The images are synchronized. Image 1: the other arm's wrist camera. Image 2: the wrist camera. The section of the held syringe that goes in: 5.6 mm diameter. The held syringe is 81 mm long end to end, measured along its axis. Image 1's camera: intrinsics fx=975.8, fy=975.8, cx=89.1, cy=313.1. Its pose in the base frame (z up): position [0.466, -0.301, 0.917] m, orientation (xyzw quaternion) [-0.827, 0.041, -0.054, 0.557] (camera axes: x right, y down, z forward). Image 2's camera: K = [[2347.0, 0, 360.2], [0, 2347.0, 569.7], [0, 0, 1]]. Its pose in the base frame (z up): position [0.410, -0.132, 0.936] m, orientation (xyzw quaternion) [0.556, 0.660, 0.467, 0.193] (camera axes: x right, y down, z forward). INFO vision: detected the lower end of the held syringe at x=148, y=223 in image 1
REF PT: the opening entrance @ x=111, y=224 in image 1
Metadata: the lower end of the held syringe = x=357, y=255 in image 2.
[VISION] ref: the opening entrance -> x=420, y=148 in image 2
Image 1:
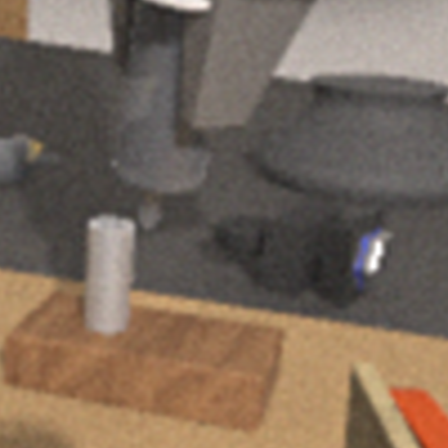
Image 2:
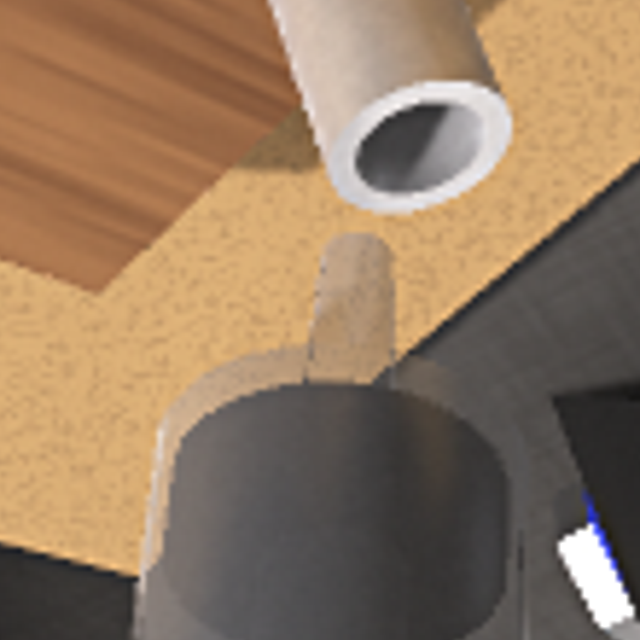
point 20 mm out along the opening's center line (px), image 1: x=116, y=145
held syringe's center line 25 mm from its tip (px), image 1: x=164, y=135
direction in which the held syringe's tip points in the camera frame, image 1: [-0.12, 0.76, 0.64]
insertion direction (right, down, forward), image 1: [-0.04, 0.93, 0.37]
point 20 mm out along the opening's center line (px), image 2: x=518, y=411
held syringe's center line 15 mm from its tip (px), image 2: x=343, y=444
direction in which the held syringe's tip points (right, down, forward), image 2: [0.05, -0.82, 0.57]
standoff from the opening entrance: 0.8 mm
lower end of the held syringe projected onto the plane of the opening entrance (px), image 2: x=353, y=245
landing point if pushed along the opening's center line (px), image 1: x=147, y=226

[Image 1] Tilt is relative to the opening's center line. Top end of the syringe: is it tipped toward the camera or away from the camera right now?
toward

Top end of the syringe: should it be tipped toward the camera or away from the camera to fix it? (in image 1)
away

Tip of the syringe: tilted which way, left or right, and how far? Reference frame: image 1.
5° to the left

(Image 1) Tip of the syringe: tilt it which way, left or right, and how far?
5° to the right
